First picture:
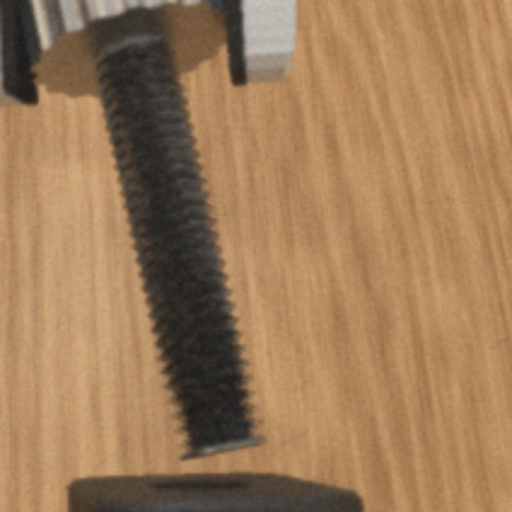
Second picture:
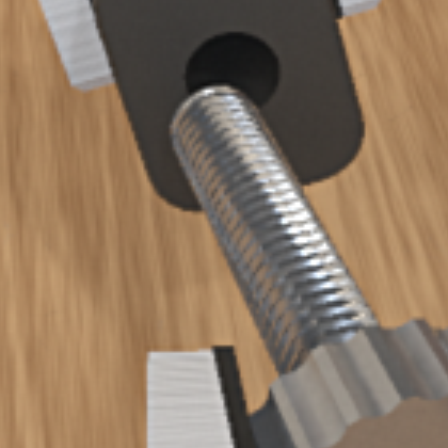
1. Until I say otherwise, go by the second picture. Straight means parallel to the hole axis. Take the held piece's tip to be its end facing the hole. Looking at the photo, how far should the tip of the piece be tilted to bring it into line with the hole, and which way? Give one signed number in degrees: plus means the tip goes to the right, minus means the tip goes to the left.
9.5°

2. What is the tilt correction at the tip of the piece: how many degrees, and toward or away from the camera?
5.6° away from the camera

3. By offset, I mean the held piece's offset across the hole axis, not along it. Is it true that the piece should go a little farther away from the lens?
No

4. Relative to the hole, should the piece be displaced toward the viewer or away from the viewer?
Toward the viewer

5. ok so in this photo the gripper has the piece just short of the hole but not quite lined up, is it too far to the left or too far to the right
too far to the left

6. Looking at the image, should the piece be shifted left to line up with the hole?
No
